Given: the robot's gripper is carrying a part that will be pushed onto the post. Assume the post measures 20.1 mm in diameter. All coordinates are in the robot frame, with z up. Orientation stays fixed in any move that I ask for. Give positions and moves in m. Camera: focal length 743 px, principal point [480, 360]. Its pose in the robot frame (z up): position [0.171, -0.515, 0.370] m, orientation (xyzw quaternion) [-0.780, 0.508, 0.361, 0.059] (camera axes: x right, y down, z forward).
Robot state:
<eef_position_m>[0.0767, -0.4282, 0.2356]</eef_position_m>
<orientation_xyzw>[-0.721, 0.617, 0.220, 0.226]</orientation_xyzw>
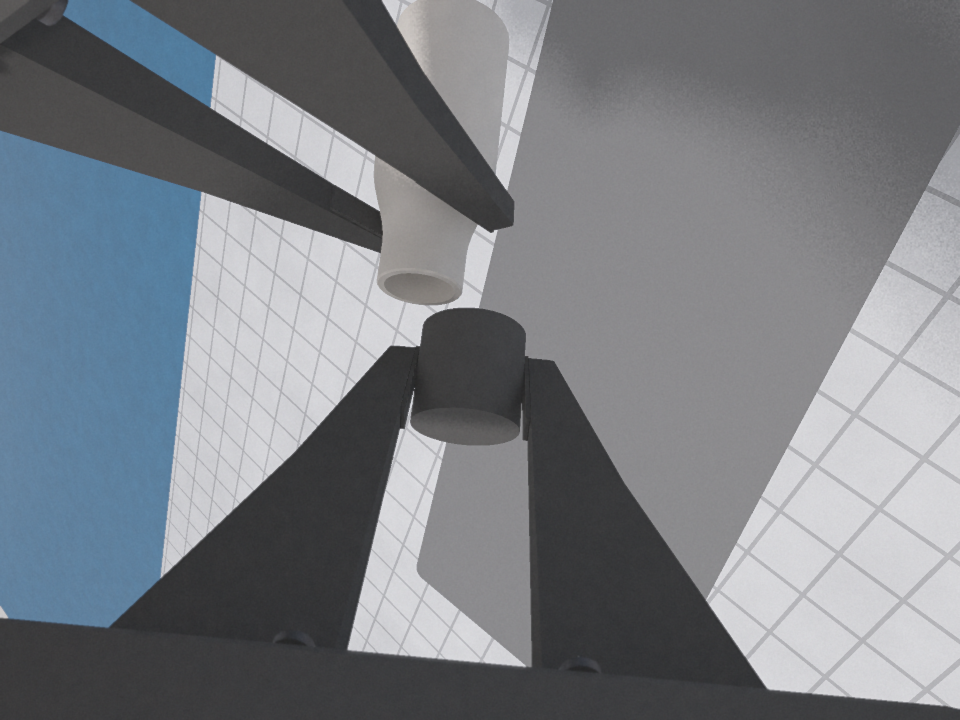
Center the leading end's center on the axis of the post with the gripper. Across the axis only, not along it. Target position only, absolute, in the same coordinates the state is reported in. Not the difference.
[0.0859, -0.4219, 0.2522]

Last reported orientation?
[-0.721, 0.617, 0.220, 0.226]
